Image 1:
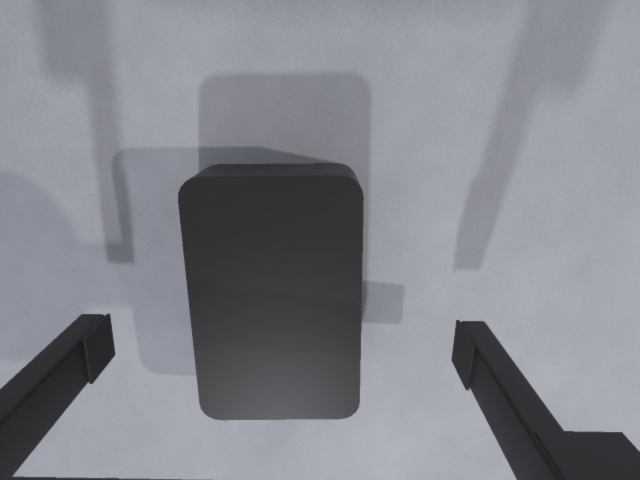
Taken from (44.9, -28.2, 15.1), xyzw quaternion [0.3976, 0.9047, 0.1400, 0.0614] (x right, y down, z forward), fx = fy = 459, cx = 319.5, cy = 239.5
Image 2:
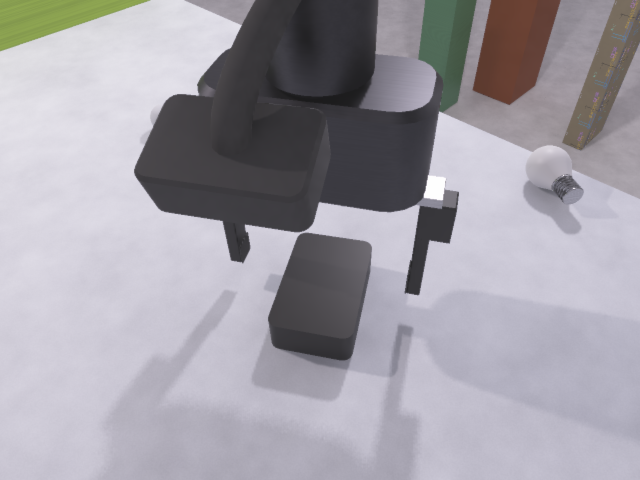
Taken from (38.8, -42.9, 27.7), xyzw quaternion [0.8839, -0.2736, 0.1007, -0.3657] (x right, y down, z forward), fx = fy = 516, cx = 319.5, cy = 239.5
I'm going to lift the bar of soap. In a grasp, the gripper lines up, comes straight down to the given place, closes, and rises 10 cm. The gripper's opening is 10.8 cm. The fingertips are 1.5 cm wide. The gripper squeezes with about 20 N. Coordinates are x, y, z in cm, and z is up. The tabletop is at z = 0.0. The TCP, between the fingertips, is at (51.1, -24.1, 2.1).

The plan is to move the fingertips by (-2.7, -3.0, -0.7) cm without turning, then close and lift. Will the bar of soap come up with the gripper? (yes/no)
yes

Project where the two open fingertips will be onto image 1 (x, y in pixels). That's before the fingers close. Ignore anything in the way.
(90, 205) and (445, 212)

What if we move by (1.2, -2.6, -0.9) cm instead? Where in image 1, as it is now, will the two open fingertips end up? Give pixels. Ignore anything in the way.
(39, 298) and (366, 304)

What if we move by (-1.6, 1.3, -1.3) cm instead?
(186, 307) and (502, 313)
